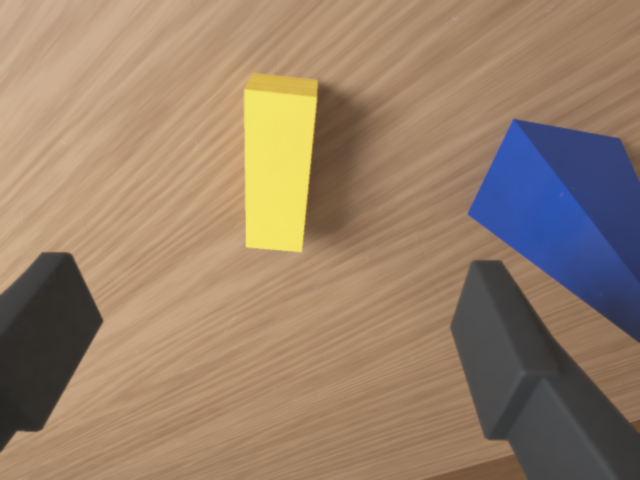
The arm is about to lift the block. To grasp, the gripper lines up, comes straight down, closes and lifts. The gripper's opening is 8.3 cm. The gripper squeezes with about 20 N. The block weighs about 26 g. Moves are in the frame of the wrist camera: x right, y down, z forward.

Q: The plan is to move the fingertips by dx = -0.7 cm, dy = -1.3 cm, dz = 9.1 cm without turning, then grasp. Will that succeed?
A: Yes.

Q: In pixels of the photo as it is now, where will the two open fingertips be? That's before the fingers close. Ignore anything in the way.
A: (190, 235) and (373, 238)

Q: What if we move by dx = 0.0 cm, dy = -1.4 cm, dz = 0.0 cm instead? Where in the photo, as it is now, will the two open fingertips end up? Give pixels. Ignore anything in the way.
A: (90, 225) and (459, 232)

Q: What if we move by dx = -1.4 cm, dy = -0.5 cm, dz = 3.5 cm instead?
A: (107, 259) and (374, 263)
